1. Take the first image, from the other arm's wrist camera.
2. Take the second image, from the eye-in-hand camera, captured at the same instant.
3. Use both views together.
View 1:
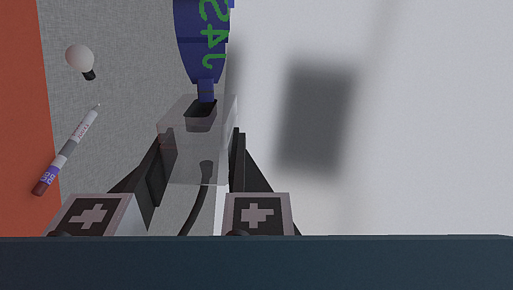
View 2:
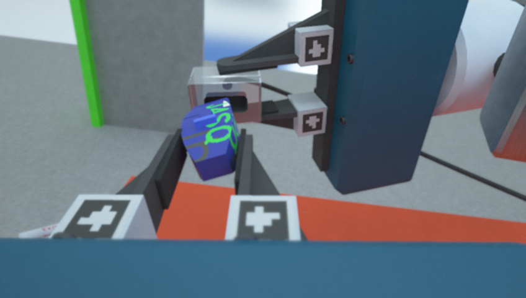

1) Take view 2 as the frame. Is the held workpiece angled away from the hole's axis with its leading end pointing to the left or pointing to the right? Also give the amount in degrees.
5° left
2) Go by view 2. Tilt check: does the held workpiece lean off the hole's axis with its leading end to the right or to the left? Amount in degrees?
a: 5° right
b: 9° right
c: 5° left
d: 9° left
c
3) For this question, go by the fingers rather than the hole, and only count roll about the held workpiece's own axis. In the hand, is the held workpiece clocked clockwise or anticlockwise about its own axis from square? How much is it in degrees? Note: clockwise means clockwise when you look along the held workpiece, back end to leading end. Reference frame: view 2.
13° anticlockwise
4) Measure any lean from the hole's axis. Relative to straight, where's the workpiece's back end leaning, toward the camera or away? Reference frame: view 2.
It's leaning toward the camera.
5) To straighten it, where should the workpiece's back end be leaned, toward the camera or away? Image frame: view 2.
It should be leaned away from the camera.
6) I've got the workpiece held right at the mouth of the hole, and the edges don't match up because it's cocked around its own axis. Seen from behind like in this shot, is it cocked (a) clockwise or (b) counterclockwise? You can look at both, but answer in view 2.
b
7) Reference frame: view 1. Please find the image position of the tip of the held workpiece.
(205, 93)
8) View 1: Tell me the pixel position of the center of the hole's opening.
(201, 107)
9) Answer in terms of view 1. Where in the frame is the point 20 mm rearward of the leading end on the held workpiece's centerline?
(202, 39)
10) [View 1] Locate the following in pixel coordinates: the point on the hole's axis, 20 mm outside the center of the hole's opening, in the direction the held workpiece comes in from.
(196, 51)
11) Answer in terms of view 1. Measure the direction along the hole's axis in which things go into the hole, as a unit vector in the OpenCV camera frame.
[0.00, 0.90, 0.44]
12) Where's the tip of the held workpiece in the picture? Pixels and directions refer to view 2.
(212, 107)
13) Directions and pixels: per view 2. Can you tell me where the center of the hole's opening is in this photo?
(226, 104)
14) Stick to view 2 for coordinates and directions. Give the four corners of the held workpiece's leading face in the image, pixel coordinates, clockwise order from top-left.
(193, 107), (227, 97), (230, 107), (197, 117)
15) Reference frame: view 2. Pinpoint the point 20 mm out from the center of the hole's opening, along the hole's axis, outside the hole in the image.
(224, 125)
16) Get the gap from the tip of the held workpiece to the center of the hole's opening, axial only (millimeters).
3.3
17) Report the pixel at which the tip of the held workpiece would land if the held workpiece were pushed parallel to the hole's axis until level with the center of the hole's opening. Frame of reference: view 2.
(212, 104)
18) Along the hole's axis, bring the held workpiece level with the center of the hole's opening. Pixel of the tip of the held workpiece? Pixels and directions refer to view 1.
(206, 101)
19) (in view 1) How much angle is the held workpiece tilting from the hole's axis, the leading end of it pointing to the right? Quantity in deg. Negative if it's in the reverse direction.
-1
